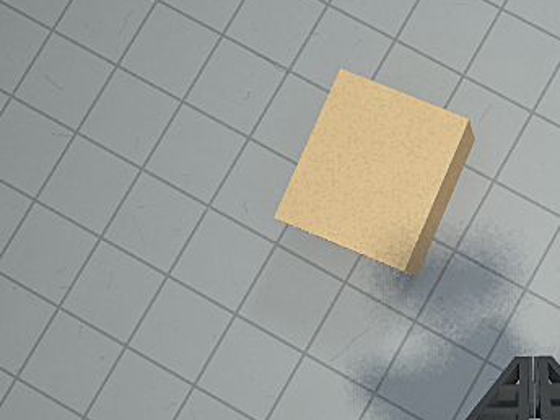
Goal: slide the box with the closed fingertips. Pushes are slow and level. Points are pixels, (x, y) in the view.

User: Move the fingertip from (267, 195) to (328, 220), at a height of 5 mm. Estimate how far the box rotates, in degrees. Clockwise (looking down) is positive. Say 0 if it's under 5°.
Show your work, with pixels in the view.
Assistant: In the view, it goes mostly right.
The center of mass is at (379, 176). Projected to the push's height, it's at (385, 181).
The push's line passes below the center of mass.
Pushing right, below the center of mass, turns it counterclockwise.
Answer: -26
